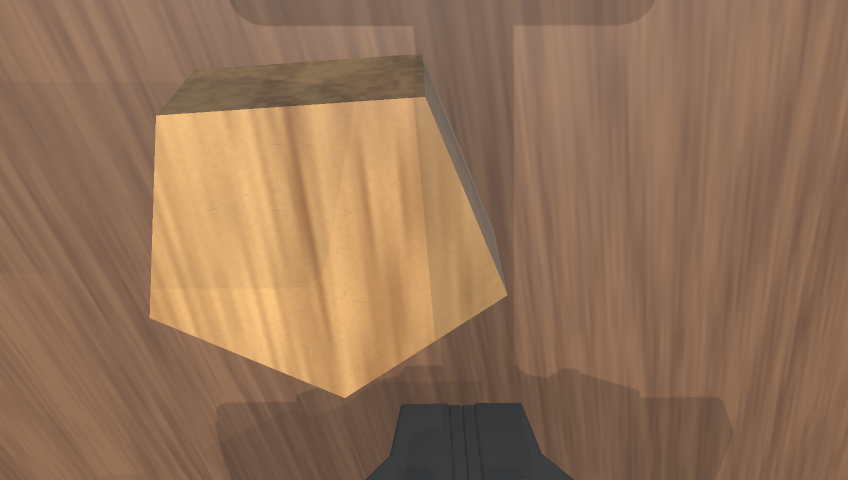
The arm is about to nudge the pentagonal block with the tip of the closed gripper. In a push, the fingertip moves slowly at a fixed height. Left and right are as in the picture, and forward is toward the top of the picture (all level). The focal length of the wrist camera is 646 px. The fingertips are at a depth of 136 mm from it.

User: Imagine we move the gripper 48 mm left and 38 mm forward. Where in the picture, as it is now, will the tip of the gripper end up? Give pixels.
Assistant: [196, 306]

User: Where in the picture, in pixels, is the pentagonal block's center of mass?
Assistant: [325, 226]

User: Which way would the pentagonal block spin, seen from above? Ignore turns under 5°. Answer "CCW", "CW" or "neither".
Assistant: CW

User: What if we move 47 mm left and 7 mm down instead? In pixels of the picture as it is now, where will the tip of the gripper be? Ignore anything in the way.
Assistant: [244, 419]
